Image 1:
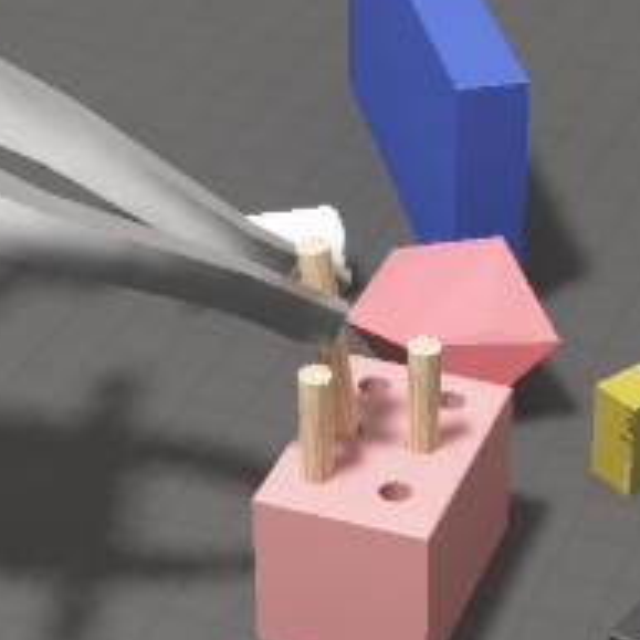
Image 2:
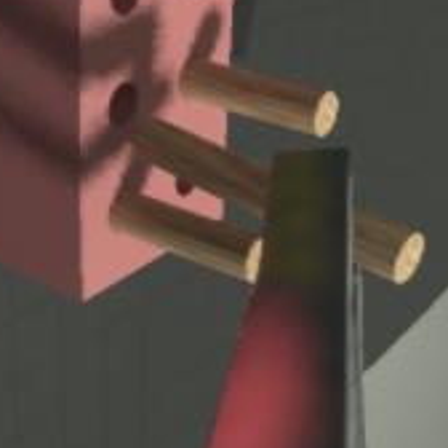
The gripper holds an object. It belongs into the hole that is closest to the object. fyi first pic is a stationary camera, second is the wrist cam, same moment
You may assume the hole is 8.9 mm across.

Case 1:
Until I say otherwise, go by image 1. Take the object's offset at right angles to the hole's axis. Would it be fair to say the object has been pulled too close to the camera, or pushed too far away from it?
pulled

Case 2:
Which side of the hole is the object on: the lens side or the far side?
the lens side

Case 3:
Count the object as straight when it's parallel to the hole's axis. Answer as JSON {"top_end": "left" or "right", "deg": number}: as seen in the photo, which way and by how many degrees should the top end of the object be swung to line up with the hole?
{"top_end": "right", "deg": 7}

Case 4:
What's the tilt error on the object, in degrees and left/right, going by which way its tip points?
7° right

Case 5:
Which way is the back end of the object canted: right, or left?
It's canted left.
